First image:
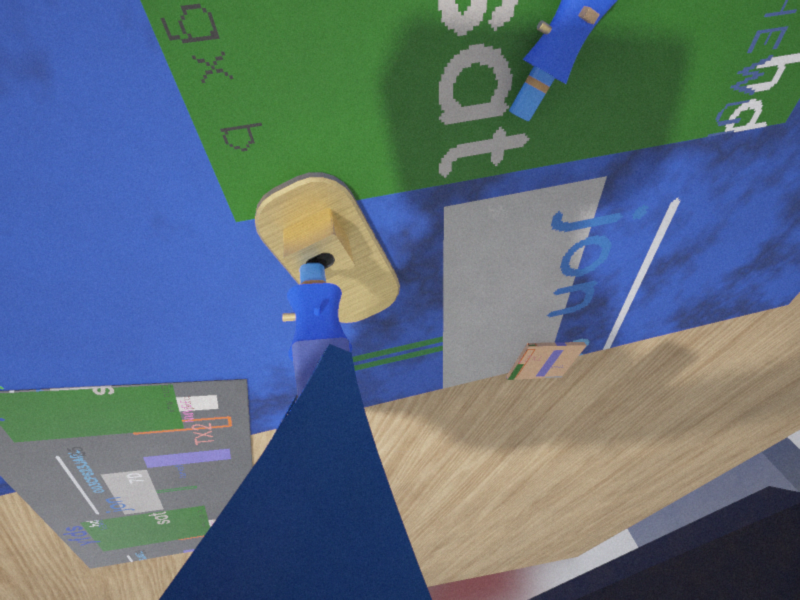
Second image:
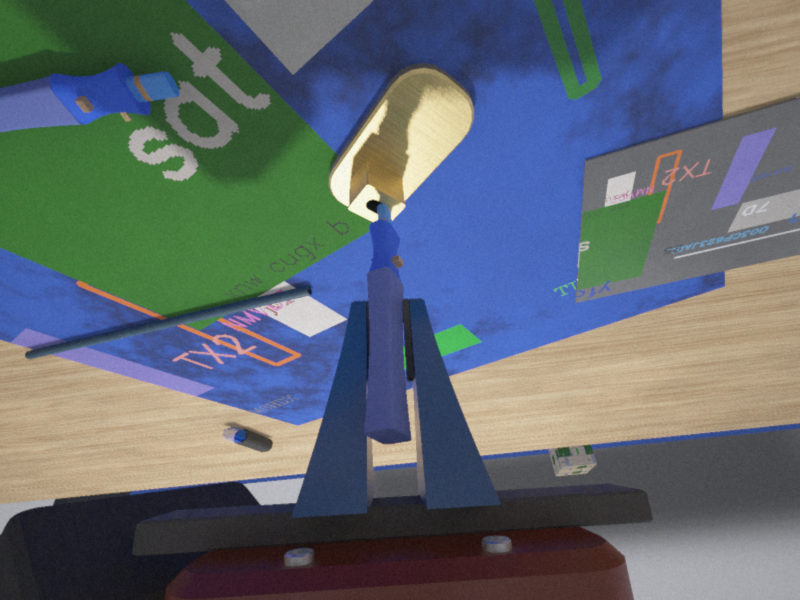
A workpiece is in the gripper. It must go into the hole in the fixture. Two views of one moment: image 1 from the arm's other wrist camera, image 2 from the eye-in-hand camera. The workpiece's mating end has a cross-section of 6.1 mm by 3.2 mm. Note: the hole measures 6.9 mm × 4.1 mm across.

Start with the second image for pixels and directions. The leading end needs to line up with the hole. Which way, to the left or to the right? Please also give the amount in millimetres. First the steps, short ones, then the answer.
Leading end at [384, 210], hole at [376, 207]
Gap along the axis ≈ 0.2 mm
Pushed straight in, it lands at [384, 210]
Its miss has a component of 7.4 px to the right
Scale that way ≈ 3.19 px/mm
Offset = 7.4 / 3.19 = 2.3 mm
So: 2.3 mm left
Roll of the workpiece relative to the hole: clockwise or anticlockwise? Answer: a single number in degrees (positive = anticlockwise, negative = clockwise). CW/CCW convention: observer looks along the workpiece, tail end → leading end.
-29
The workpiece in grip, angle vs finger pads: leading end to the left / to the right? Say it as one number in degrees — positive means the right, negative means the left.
1
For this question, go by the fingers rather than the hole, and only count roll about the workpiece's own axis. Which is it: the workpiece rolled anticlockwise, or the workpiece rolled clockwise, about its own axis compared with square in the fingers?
Anticlockwise
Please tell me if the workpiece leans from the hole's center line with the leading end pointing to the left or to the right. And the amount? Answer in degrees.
1° right
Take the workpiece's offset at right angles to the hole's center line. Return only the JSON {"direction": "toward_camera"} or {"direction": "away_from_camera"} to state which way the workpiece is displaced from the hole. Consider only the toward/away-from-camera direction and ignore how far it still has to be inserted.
{"direction": "away_from_camera"}
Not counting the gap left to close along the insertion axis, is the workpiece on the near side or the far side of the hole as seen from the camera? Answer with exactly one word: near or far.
far
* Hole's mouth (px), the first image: [320, 262]
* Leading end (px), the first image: [311, 268]
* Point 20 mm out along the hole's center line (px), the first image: [327, 318]
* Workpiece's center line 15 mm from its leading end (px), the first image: [316, 308]
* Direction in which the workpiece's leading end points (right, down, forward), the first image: [-0.23, -0.65, 0.72]
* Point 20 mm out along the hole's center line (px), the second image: [378, 255]
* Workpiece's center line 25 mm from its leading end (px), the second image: [385, 272]
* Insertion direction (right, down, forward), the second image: [-0.06, -0.82, 0.58]
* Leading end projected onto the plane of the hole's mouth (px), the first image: [311, 268]
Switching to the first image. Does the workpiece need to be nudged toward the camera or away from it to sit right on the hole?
Toward it
